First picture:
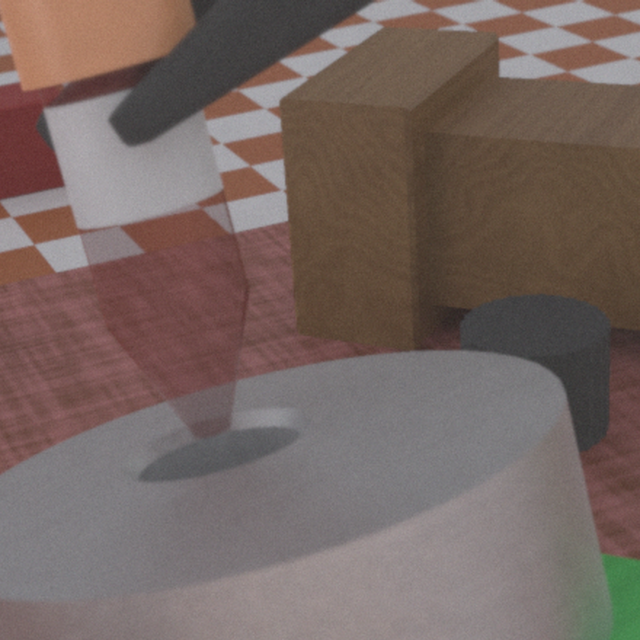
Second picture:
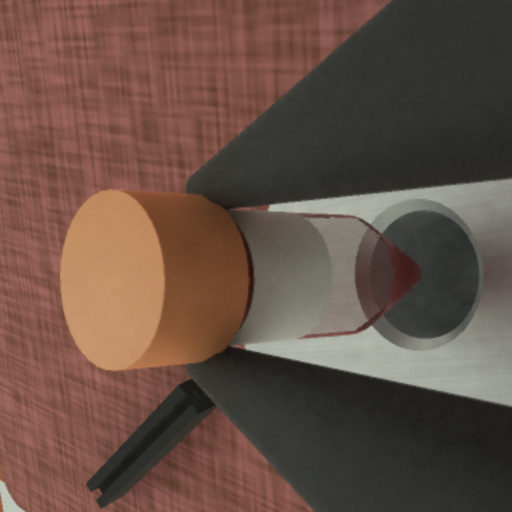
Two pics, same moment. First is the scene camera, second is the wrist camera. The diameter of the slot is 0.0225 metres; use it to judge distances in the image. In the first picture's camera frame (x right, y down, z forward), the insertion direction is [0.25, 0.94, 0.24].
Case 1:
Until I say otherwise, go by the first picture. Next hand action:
It's lined up and straight, so push it straight in.
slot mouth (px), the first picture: [216, 443]
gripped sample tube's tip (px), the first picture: [212, 431]
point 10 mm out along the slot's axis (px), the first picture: [196, 372]
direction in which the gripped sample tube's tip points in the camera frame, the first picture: [0.25, 0.94, 0.24]
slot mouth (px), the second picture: [414, 274]
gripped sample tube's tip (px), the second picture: [409, 273]
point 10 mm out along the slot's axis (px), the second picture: [378, 275]
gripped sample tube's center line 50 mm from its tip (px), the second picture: [185, 278]
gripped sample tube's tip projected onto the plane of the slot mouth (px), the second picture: [415, 273]
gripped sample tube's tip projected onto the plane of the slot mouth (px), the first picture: [215, 443]
